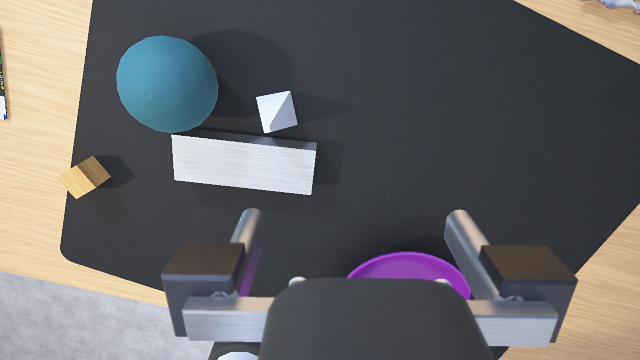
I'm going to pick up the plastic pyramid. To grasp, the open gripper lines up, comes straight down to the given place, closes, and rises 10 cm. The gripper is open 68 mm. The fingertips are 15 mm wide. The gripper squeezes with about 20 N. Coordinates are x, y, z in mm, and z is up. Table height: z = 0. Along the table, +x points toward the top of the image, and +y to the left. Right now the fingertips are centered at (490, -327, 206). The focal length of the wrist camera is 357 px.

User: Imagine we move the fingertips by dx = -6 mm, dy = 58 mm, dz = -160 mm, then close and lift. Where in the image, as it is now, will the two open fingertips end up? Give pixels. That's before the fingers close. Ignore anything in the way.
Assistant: (227, 124) and (311, 124)

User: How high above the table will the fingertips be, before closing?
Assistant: 45 mm

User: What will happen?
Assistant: It's held firmly, and lifts cleanly.

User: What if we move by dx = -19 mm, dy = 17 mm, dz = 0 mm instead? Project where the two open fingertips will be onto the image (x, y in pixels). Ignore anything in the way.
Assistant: (227, 263) and (394, 265)

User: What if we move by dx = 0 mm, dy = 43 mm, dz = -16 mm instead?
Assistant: (173, 203) and (332, 204)

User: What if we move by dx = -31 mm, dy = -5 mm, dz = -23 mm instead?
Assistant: (288, 254) and (430, 256)

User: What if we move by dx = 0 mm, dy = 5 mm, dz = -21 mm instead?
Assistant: (263, 198) and (419, 199)
